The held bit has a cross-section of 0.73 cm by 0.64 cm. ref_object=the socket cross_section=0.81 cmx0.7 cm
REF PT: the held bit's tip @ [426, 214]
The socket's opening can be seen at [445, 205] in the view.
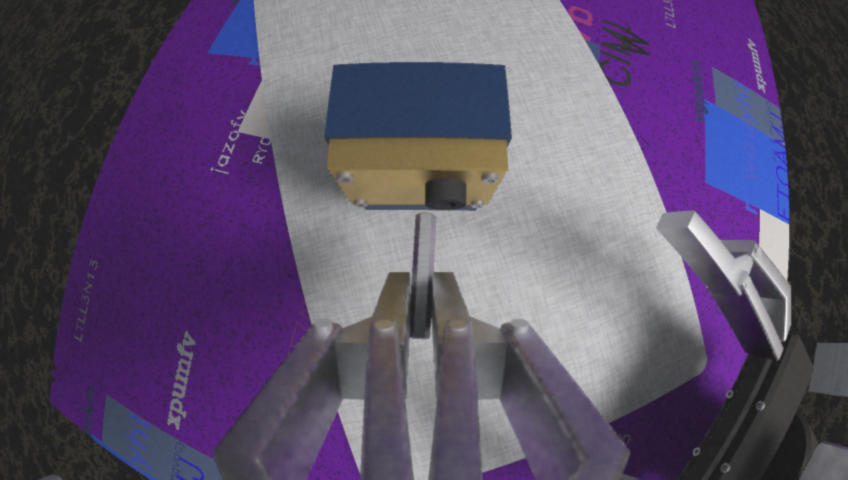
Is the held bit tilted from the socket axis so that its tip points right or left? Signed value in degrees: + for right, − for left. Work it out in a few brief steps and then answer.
Tip at [426, 214]
30 mm back along its center line: [421, 301]
If it were straight, that would be at [425, 301]
The difference has a component of 4.0 px left
At about 2.98 px/mm, that's 4.0 / 2.98 = 1.3 mm
Its back end leans asin(1.3 / 30) = 2° that way, so its tip points right
So: 2
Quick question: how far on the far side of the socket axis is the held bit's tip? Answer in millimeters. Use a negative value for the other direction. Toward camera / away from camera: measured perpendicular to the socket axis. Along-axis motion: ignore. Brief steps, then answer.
Tip at [426, 214], socket at [445, 205]
Gap along the axis ≈ 5.4 mm
Pushed straight in, it lands at [426, 199]
Its miss has a component of 5.6 px closer to the camera
Scale that way ≈ 0.76 px/mm
Offset = 5.6 / 0.76 = 7.4 mm
So: -7.4
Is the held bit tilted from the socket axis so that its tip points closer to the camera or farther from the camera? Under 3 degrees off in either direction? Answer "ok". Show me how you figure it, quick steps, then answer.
If it were straight, the held bit would be seen about 76° from end-on
It's seen about 75° from end-on
Its back end leans 76 - 75 = 1° closer to the camera, so its tip points farther from the camera
So: ok
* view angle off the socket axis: 74 degrees
